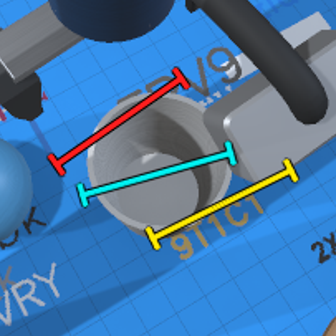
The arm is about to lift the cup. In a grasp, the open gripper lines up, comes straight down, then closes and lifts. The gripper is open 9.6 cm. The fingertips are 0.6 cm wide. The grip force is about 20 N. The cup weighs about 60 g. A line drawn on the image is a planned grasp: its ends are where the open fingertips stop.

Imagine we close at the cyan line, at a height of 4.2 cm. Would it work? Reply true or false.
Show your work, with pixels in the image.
Open fingertips: (82, 195) and (230, 153)
Way in: clear.
The fingers overlap it by 2.9 cm from their tips.
Width at the pads: 8.5 cm
Once gripped, the pads press on it about 10° from head-on.
Weight: about 60 g
Center of mass: (158, 179), 0.4 cm horizontally from the middle of where it's gripped
The pads can hold that.
Answer: true
